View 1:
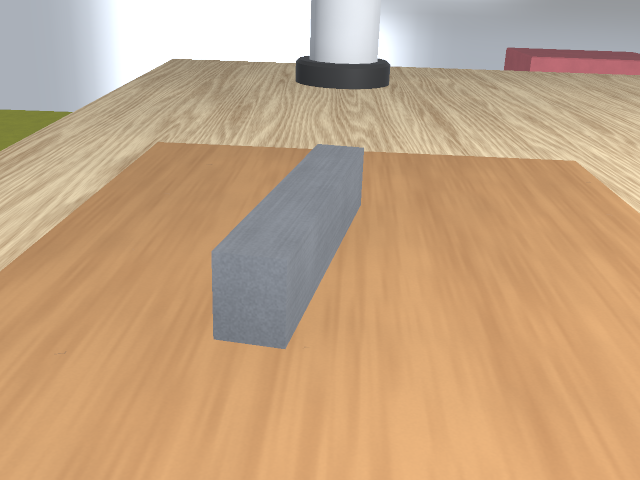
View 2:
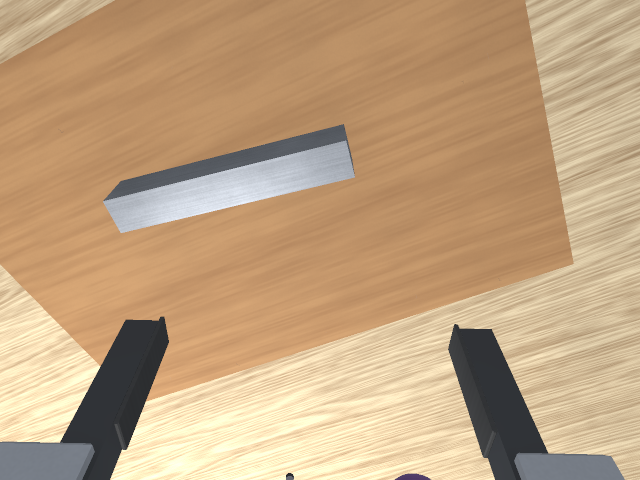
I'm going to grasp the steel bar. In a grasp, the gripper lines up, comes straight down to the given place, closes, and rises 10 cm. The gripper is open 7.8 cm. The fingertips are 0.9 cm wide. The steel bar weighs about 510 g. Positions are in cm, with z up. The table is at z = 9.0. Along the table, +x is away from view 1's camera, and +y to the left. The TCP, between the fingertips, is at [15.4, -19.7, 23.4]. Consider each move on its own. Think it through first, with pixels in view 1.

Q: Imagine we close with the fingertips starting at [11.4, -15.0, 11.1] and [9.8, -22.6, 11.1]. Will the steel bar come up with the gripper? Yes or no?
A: Open fingertips: [196, 188] and [421, 210]
Their height above the table: 2.1 cm
Way in: clear.
The fingers overlap it by 0.4 cm from their tips.
Width at the pads: 1.9 cm
Once gripped, the pads press on it head-on.
Weight: about 510 g
Center of mass: [305, 222], 0.2 cm horizontally from the middle of where it's gripped
The pads can hold that.
Answer: Yes

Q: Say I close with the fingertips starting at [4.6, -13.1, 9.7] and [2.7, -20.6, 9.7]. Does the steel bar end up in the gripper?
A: Open fingertips: [80, 313] and [372, 360]
Their height above the table: 0.7 cm
Way in: clear.
Between the pads: nothing. They close 0.4 cm to the side of it.
Answer: No.

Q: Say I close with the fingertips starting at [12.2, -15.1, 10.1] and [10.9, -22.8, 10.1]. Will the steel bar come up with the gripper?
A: Open fingertips: [203, 210] and [419, 229]
Their height above the table: 1.1 cm
Way in: clear.
The fingers overlap it by 1.4 cm from their tips.
Width at the pads: 1.9 cm
Once gripped, the pads press on it head-on.
Weight: about 510 g
Center of mass: [305, 222], 0.8 cm horizontally from the middle of where it's gripped
The pads can hold that.
Answer: Yes.

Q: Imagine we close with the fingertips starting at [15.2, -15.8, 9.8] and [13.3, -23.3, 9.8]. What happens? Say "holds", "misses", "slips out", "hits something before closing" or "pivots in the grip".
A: Open fingertips: [231, 193] and [424, 215]
Their height above the table: 0.8 cm
Way in: clear.
The fingers overlap it by 1.7 cm from their tips.
Width at the pads: 1.9 cm
Once gripped, the pads press on it head-on.
Weight: about 510 g
Center of mass: [305, 222], 3.6 cm horizontally from the middle of where it's gripped
The pads can hold that.
Answer: holds
